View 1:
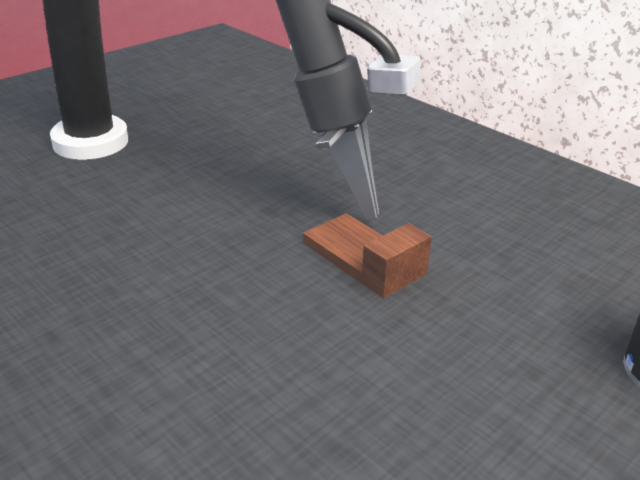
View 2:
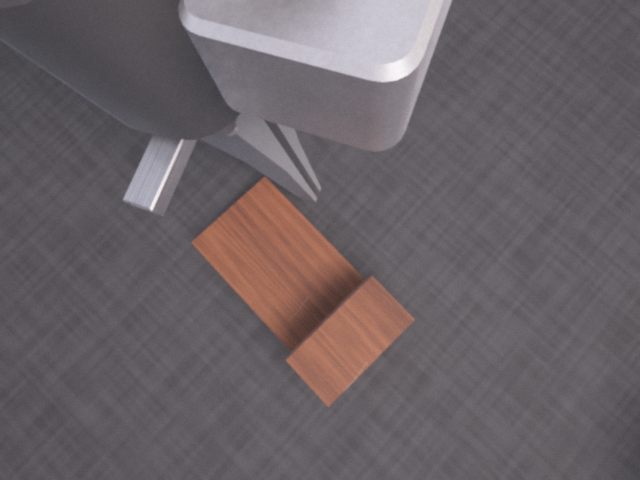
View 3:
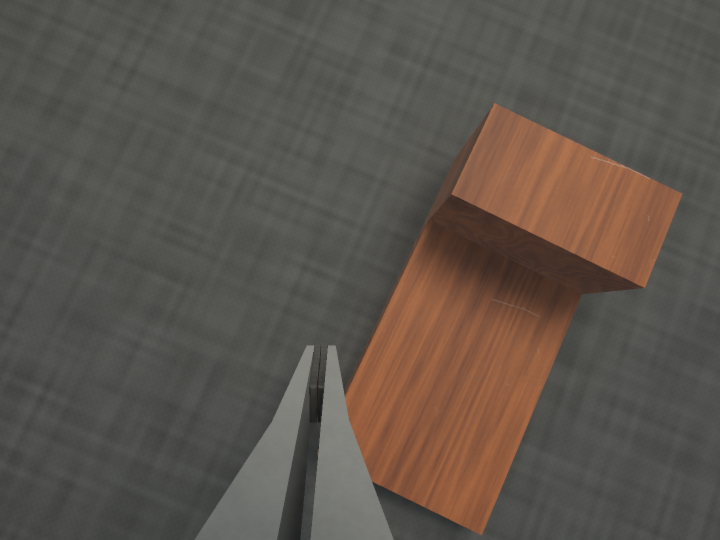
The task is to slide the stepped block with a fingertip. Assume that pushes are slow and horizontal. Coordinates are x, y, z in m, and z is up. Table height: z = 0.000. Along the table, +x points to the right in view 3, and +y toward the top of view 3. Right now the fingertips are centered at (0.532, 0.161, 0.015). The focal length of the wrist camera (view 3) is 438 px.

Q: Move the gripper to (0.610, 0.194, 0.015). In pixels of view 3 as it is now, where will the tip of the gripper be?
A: (556, 257)

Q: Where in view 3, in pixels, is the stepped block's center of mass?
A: (494, 285)

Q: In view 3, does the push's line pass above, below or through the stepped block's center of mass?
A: Through it

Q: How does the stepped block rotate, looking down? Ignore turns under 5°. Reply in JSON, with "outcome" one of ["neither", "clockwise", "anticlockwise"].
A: {"outcome": "neither"}

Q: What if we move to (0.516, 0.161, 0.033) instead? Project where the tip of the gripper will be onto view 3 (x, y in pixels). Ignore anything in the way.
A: (259, 365)

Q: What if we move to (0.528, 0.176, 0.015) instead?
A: (309, 312)
